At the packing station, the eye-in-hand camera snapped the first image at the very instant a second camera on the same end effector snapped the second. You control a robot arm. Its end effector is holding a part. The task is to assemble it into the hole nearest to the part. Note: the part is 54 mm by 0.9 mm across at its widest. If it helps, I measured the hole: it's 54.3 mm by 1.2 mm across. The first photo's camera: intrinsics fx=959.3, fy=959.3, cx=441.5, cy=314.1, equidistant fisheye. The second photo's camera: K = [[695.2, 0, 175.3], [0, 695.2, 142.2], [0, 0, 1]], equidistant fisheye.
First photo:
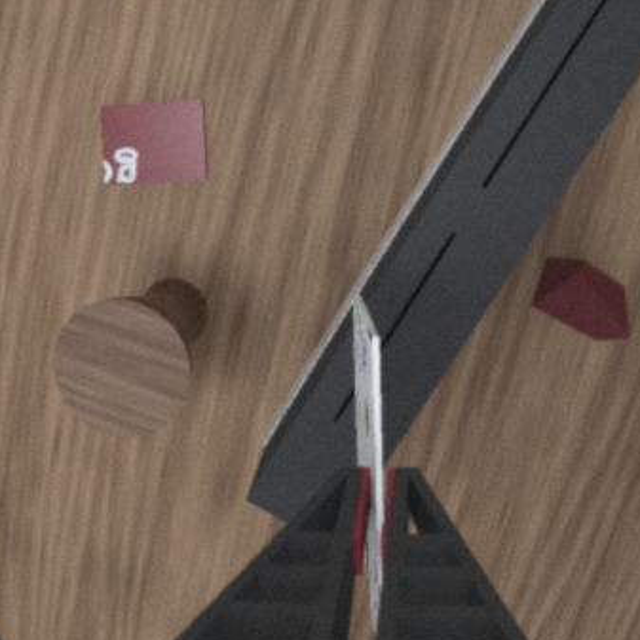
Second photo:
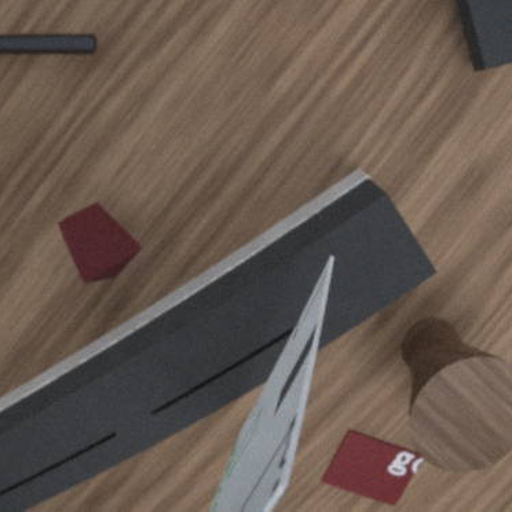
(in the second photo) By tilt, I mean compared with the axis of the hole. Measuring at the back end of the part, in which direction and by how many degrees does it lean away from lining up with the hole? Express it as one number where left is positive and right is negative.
+7°
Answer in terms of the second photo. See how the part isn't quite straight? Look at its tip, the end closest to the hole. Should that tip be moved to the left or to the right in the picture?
Left
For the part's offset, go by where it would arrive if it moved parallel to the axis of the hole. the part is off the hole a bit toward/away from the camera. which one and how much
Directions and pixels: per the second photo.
toward, 10.6 mm
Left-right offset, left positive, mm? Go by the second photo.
-12.3 mm
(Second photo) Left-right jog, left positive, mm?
12.3 mm
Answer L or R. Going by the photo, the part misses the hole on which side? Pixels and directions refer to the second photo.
R
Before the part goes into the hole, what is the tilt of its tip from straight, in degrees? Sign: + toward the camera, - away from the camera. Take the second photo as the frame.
+6°
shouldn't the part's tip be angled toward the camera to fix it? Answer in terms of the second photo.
no
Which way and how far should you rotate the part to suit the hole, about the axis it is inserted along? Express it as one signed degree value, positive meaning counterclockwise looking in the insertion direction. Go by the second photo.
-32°
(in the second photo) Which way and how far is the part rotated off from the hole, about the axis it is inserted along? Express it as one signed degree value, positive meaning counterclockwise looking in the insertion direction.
+32°
